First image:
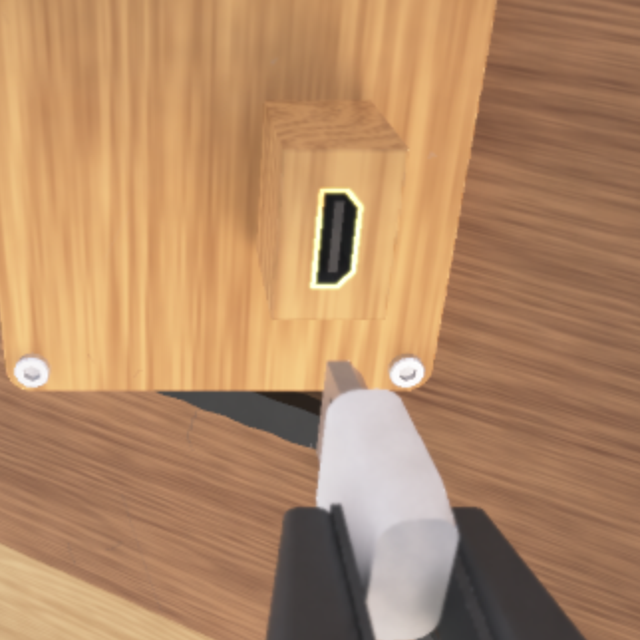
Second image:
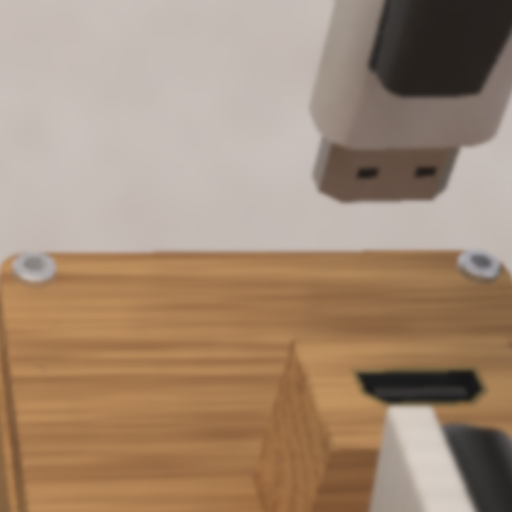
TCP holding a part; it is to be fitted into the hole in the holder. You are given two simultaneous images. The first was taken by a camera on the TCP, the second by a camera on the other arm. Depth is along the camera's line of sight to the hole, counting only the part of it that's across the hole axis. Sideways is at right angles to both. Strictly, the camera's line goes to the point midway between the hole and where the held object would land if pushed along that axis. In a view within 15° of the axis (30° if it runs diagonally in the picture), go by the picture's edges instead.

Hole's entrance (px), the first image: [337, 239]
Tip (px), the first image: [338, 406]
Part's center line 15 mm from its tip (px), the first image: [371, 488]
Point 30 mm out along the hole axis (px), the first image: [382, 345]
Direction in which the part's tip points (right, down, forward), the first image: [-0.07, -0.50, 0.86]
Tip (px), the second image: [380, 189]
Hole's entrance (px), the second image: [422, 387]
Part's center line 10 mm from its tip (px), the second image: [404, 114]
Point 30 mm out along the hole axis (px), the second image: [498, 183]
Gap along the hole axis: 27 mm
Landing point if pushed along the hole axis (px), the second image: [325, 368]
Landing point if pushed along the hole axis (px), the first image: [308, 305]
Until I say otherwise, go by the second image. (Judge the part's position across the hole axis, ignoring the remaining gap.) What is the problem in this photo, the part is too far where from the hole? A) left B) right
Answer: A
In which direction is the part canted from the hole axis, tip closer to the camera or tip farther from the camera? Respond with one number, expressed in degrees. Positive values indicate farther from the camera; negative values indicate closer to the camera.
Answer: 4
